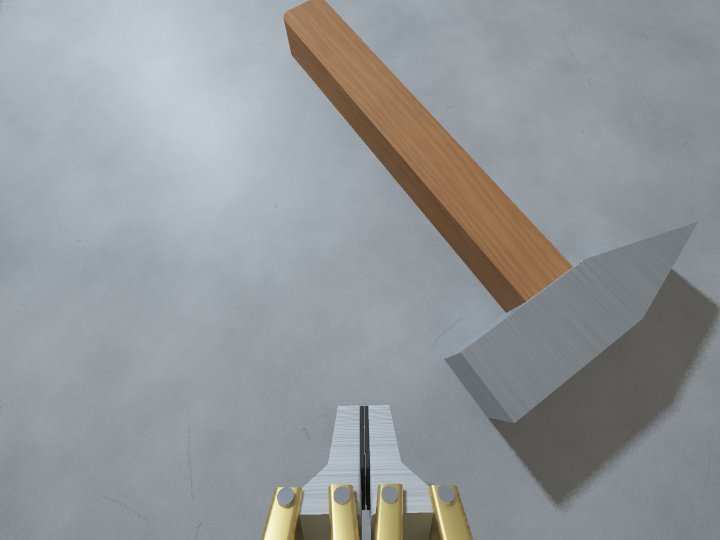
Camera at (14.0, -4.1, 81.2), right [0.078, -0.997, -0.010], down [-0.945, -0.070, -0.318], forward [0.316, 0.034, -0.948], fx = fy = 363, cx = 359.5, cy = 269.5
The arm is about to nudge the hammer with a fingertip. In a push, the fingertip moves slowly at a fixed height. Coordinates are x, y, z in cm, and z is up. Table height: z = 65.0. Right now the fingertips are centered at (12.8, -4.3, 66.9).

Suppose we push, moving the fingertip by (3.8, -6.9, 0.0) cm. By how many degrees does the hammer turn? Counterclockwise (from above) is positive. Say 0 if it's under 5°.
16
